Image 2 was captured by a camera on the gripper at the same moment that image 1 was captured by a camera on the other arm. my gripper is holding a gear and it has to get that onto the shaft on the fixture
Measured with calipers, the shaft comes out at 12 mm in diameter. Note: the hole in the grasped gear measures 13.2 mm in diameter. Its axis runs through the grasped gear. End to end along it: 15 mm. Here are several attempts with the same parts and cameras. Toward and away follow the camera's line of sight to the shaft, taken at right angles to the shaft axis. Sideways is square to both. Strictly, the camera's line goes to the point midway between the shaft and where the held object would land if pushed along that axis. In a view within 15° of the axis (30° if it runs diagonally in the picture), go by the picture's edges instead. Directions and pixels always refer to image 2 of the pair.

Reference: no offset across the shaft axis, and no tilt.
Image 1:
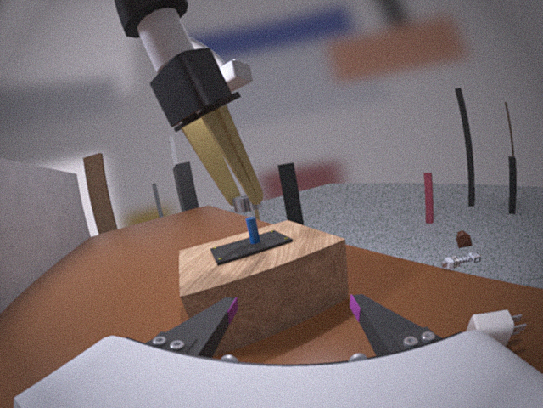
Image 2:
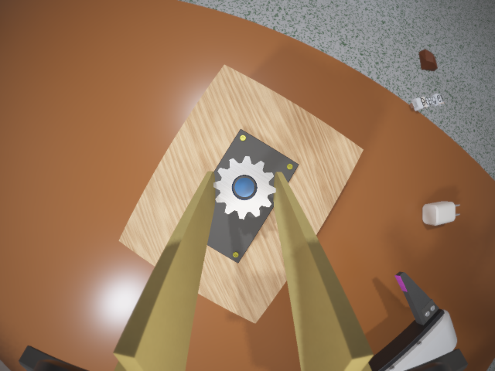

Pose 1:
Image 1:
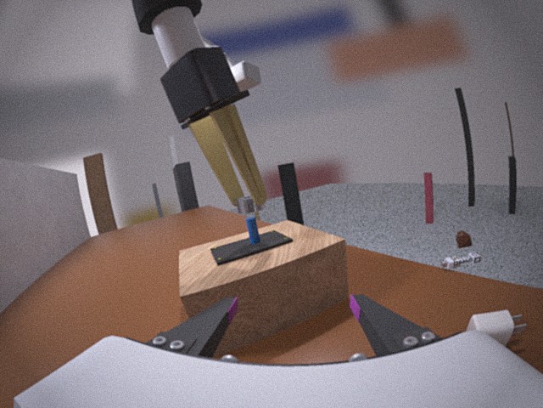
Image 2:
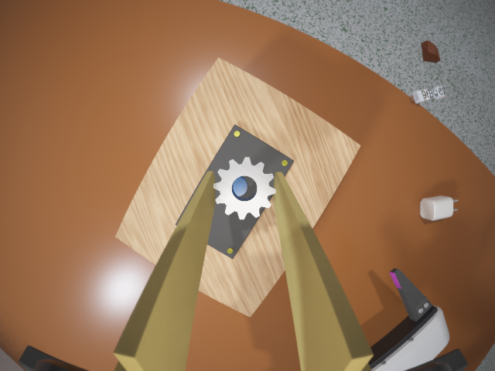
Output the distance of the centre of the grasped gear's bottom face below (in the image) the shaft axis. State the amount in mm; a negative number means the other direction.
-0.6

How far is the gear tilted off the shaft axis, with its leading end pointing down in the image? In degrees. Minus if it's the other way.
0
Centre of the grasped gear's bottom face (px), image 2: [244, 186]
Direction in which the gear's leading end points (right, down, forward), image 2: [-0.01, -0.06, 1.00]

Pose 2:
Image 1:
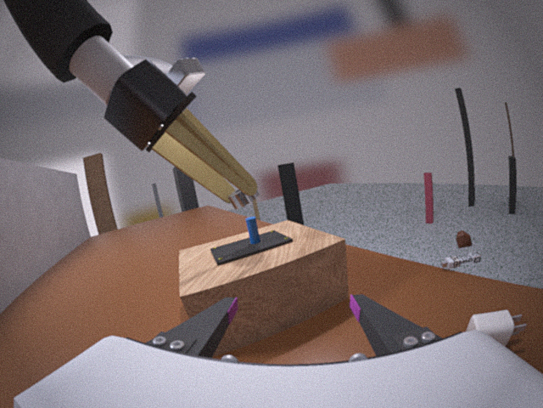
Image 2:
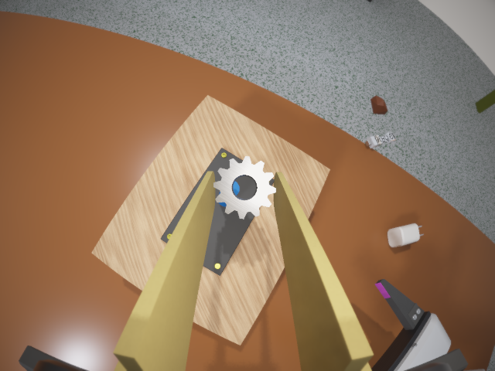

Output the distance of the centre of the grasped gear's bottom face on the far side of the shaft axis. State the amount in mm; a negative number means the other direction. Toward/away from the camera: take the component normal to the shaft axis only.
-2.2

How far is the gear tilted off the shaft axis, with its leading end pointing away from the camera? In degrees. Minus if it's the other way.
+20
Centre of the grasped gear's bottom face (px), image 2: [244, 187]
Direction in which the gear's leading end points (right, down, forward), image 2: [-0.01, 0.00, 1.00]

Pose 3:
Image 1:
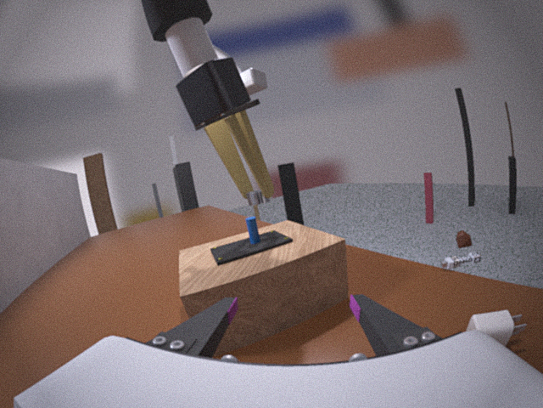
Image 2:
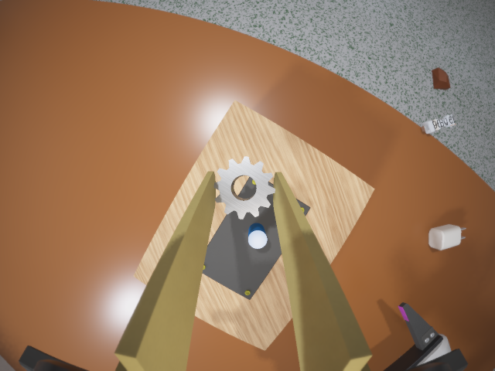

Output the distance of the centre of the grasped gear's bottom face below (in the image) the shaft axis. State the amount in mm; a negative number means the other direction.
-33.3

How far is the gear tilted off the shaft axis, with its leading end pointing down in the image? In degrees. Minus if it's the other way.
-1
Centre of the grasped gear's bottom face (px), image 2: [245, 187]
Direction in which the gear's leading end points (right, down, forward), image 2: [0.05, -0.02, 1.00]
